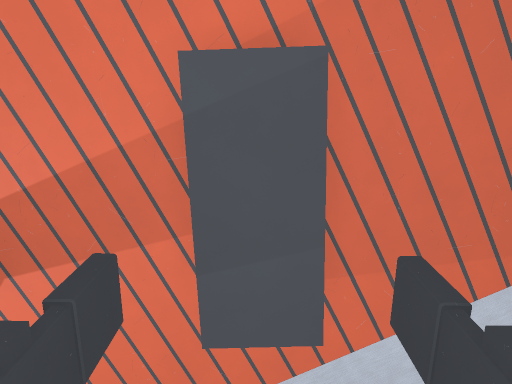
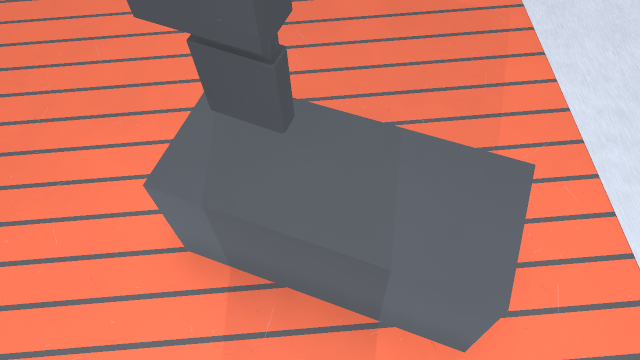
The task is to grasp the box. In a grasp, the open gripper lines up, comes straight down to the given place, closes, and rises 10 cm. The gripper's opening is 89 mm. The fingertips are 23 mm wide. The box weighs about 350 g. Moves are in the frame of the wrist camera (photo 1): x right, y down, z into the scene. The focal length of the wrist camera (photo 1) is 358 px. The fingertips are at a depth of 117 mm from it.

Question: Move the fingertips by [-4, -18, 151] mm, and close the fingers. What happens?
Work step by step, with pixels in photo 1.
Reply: Open fingertips: [191, 209] and [310, 210]
Their height above the table: 42 mm
Way in: a finger hits the box at [320, 250].
Answer: A finger hits the box on the way in.

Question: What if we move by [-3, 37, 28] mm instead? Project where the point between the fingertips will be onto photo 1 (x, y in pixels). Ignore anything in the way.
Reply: [248, 360]

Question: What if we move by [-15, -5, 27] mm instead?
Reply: [219, 258]

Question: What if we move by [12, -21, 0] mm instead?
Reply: [291, 224]

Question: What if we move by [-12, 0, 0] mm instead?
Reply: [218, 290]

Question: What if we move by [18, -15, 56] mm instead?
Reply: [293, 227]

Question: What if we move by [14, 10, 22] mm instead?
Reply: [293, 299]

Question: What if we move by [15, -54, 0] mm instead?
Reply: [302, 126]
